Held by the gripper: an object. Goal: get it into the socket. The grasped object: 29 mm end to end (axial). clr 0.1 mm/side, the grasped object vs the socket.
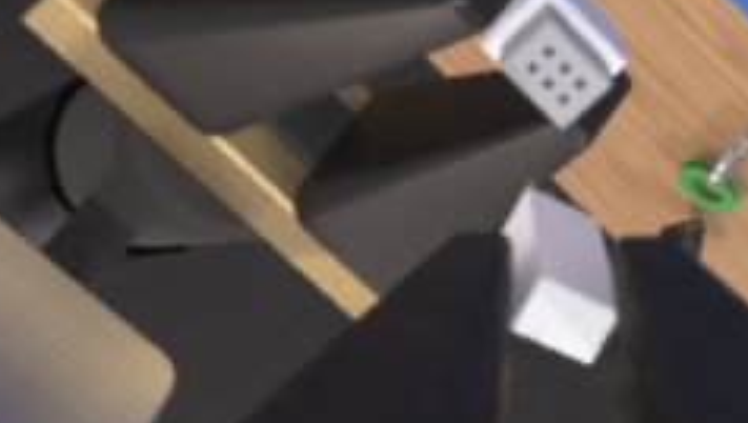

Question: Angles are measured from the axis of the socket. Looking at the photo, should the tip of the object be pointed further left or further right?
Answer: It should be pointed further right.
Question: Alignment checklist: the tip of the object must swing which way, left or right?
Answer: right
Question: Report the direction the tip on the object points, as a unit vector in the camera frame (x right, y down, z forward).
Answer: [-0.03, -0.47, 0.88]
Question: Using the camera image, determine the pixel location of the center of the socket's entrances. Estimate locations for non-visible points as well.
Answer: [556, 76]
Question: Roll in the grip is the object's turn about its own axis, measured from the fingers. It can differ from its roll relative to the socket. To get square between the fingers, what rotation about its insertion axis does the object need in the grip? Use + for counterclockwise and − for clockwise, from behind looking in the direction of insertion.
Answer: 27°
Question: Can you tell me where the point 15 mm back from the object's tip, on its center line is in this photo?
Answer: [555, 257]
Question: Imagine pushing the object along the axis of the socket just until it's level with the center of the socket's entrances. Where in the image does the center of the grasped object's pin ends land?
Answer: [544, 189]
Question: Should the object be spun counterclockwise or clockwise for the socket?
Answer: Clockwise
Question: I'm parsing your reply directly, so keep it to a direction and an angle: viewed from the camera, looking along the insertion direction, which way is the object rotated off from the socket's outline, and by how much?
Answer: counterclockwise 18°
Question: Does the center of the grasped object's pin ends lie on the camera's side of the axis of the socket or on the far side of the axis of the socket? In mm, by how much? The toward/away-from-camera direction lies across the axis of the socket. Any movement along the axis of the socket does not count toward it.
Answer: 13.4 mm to the far side
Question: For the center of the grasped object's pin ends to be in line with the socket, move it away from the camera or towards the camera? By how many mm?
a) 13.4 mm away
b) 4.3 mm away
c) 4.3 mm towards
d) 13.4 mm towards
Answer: d
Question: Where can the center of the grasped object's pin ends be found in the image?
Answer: [545, 200]
